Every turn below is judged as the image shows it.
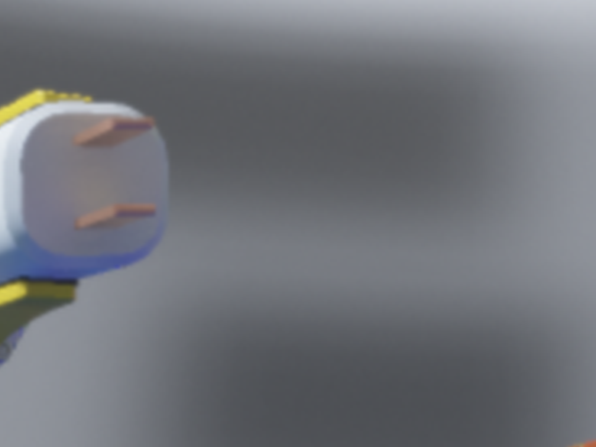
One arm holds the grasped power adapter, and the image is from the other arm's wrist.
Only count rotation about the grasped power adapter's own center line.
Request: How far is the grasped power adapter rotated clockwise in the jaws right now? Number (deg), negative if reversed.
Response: -5.9
